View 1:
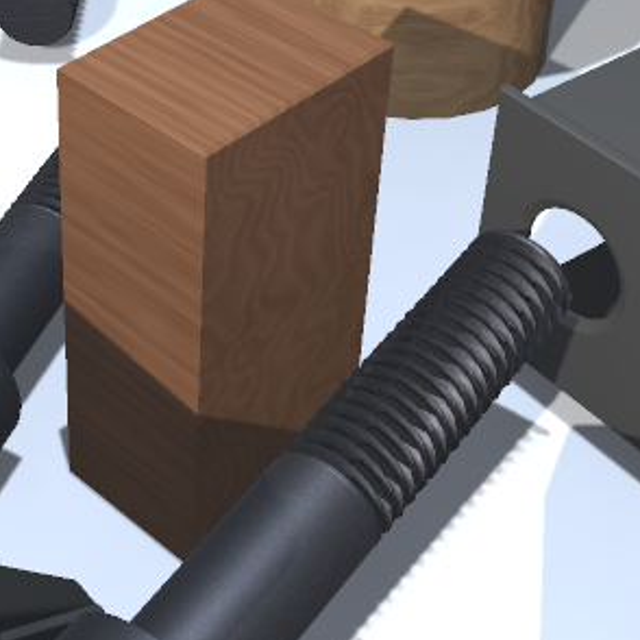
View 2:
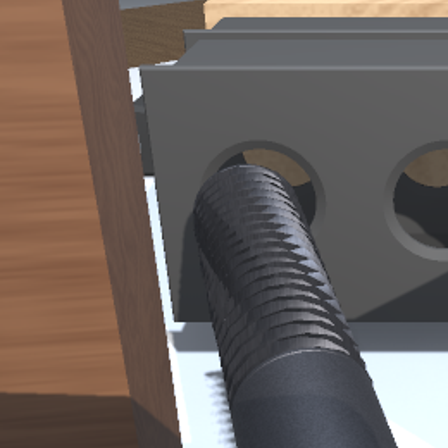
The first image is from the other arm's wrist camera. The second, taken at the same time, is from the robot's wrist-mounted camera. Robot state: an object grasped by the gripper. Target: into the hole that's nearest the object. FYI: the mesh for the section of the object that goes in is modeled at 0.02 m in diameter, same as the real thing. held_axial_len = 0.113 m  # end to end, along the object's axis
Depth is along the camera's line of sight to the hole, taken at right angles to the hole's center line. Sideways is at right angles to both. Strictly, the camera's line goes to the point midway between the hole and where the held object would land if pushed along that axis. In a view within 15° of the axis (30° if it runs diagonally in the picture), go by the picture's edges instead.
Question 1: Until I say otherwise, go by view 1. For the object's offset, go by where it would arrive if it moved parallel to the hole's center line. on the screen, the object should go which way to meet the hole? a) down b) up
a
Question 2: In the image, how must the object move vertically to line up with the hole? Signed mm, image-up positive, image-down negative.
-2.6 mm
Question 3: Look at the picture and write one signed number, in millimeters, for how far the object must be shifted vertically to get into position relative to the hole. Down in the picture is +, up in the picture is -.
+2.6 mm
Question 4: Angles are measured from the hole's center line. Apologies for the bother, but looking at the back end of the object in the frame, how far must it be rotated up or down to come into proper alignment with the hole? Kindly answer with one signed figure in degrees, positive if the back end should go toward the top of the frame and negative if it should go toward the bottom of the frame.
+16°
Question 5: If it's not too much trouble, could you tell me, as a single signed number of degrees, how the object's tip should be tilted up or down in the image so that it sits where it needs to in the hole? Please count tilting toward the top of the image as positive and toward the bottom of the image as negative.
-16°
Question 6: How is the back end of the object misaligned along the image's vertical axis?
Tilted down
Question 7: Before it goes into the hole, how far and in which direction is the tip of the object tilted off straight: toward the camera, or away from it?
4° away from the camera
